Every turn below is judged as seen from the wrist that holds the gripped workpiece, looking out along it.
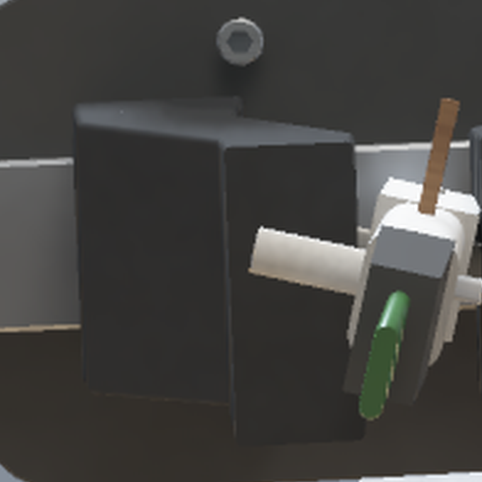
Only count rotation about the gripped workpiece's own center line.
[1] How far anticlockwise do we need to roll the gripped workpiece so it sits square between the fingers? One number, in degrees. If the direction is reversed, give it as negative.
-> -14.7
